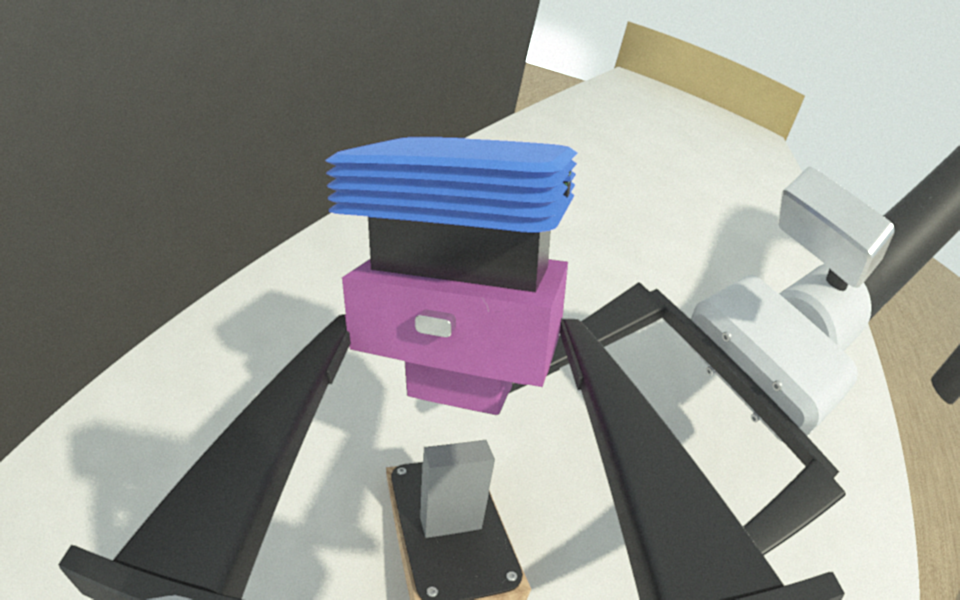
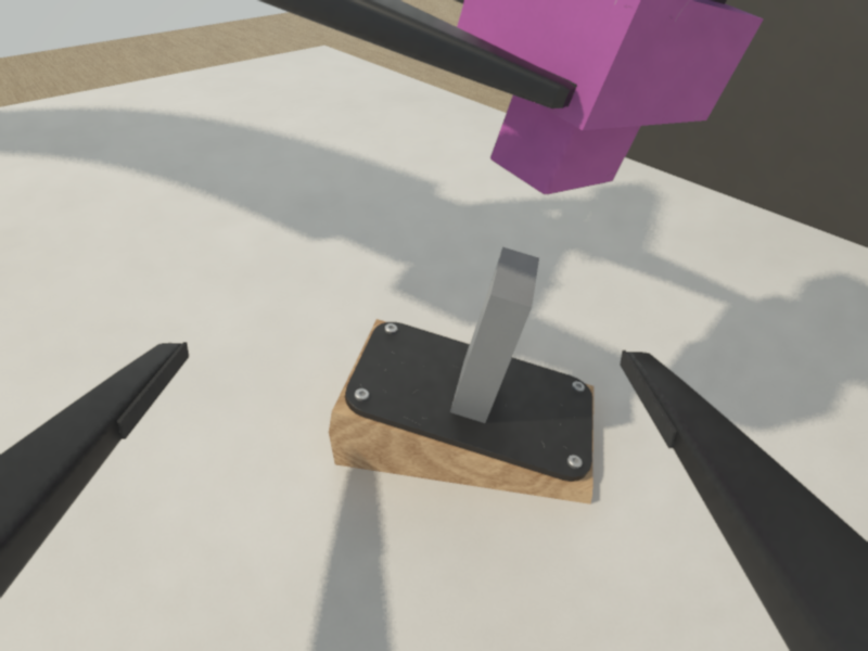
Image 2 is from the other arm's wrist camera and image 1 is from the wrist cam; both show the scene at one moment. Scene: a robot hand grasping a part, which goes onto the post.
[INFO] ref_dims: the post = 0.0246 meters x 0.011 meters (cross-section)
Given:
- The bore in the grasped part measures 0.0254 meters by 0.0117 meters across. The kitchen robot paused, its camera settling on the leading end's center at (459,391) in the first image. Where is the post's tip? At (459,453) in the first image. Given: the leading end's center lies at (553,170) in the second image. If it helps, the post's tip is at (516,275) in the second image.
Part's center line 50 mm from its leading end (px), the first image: (460,245)
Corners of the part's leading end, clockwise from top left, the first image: (426,368), (512,385), (499,416), (405,396)
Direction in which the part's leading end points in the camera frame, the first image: [-0.02, 0.91, 0.42]
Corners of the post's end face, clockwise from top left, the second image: (502,246), (539,257), (531,307), (490,294)
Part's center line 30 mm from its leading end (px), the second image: (609,42)
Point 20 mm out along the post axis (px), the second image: (539,211)
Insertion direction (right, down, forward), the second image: [-0.21, 0.75, 0.63]
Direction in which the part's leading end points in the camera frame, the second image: [-0.28, 0.77, 0.58]
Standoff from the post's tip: 30 mm
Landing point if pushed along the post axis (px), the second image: (517,270)
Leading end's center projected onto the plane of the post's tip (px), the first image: (453,454)

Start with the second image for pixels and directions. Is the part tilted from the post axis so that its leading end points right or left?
Left

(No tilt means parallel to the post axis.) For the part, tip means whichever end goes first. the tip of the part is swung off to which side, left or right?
left

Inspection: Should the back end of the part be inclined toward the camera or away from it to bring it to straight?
The back end should be inclined 4.4° toward the camera.

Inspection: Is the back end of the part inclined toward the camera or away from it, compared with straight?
The back end is inclined 4.4° away from the camera.

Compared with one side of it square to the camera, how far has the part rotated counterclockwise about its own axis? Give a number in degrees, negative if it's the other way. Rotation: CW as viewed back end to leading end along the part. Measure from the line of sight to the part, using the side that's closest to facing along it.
-27.9

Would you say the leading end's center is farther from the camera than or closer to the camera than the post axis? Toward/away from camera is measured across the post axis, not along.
Farther

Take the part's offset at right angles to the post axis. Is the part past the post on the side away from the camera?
Yes

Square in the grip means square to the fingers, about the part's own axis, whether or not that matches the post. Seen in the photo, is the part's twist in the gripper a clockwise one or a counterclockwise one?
It's a clockwise twist.

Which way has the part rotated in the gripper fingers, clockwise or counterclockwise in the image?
Clockwise

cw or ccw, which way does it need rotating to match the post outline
ccw

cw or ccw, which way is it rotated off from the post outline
cw
